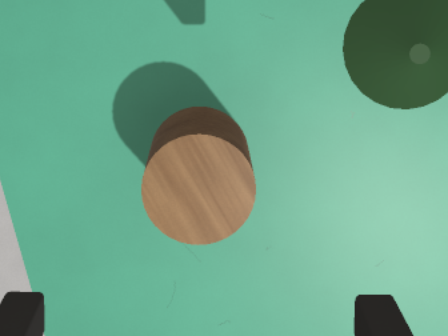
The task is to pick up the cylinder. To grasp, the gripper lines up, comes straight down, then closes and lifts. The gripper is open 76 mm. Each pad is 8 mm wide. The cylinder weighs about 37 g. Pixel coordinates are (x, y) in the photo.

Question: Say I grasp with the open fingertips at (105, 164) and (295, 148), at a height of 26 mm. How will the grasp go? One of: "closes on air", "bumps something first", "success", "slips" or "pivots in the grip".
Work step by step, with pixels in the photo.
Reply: Way in: clear.
The fingers overlap it by 17 mm from their tips.
Width at the pads: 41 mm
Once gripped, the pads press on it about 10° from head-on.
Weight: about 37 g
Center of mass: (199, 170), 7 mm horizontally from the middle of where it's gripped
The pads can hold that.
Answer: success
